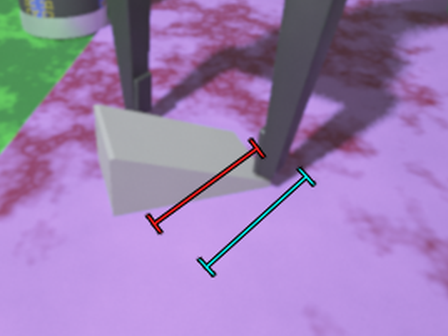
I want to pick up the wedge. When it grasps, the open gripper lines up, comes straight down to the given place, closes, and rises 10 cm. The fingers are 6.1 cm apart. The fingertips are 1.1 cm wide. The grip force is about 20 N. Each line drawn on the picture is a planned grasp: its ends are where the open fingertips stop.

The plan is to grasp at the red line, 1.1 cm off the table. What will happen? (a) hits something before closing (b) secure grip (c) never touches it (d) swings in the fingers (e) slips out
e
